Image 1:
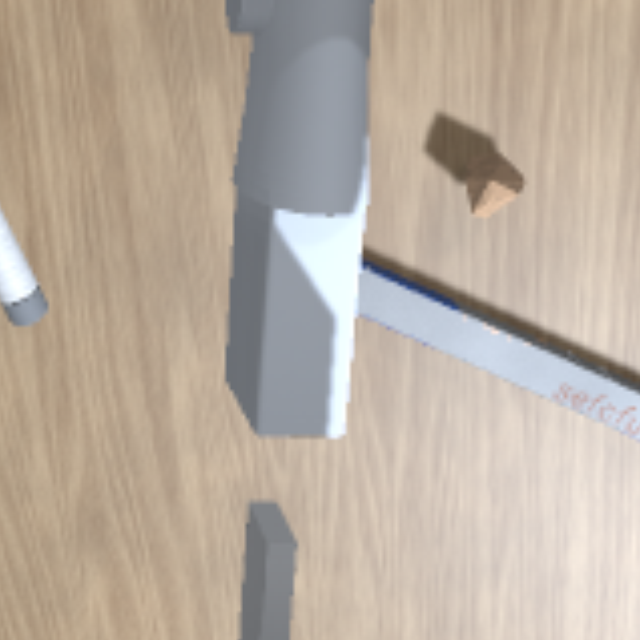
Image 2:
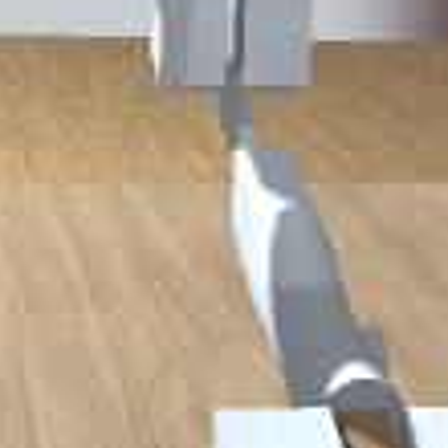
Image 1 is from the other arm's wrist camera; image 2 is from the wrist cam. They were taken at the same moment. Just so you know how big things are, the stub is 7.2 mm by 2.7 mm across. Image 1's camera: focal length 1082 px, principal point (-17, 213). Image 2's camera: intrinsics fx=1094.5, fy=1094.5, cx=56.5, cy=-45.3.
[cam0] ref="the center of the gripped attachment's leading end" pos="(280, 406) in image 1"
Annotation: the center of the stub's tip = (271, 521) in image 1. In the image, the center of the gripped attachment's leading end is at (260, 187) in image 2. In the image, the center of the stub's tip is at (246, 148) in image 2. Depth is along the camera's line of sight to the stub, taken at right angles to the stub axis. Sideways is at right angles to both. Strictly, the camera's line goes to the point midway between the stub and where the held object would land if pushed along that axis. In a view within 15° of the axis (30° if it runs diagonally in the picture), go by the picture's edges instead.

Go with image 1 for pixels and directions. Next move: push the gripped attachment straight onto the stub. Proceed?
Yes. It's lined up and straight, so guide it straight on.
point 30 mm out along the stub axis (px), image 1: (296, 206)
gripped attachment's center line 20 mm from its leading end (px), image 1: (297, 189)
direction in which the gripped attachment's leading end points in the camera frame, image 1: [0.00, 0.96, 0.27]
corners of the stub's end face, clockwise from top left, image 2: (238, 126), (256, 125), (254, 169), (236, 170)
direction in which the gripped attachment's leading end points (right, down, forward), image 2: [0.00, -0.30, 0.95]
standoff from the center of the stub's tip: 11 mm
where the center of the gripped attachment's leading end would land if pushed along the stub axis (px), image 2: (246, 148)
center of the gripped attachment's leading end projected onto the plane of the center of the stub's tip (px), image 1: (271, 521)
